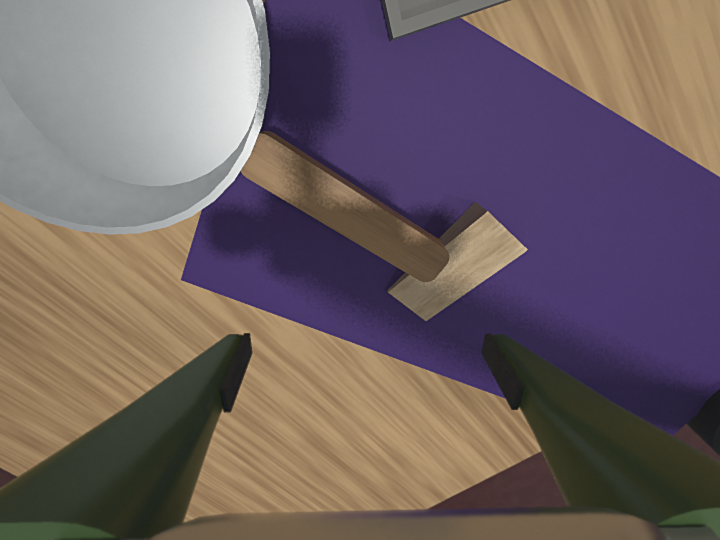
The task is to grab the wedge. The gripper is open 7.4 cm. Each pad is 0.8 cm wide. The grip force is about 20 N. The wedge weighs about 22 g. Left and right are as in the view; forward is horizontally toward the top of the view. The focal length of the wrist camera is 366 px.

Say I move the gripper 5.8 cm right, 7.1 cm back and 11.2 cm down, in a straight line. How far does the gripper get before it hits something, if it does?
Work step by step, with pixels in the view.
Path of the gripper's tip: [368, 342] to [442, 327]
Height above the table: 12.5 cm to 1.3 cm
Nothing is in the way.
Answer: All the way
